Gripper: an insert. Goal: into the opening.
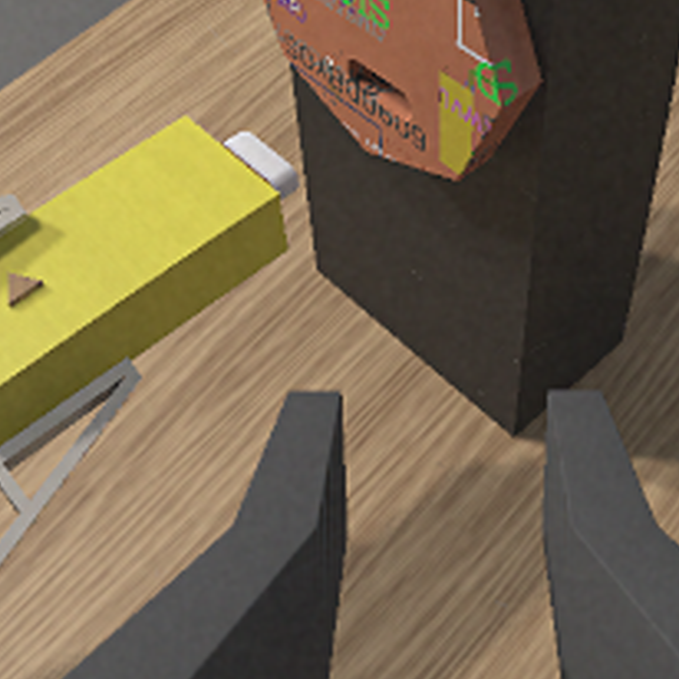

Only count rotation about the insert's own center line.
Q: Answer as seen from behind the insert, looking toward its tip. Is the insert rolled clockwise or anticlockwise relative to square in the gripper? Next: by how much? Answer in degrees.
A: anticlockwise, 31°
